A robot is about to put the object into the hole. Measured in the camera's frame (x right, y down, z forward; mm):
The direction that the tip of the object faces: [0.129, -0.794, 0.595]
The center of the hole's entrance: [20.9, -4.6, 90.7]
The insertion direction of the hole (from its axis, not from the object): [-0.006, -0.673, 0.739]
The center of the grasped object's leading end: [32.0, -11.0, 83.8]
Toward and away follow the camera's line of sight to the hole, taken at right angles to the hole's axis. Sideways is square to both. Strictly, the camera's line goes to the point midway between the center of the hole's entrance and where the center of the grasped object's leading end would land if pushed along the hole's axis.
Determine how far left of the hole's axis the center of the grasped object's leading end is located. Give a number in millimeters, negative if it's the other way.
-14.1
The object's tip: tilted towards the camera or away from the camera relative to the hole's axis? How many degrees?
6.1° towards
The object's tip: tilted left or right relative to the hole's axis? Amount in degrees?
11.8° right
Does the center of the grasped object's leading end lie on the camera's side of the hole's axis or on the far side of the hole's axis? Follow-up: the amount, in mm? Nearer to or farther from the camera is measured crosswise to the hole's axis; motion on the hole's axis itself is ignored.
3.3 mm to the camera's side
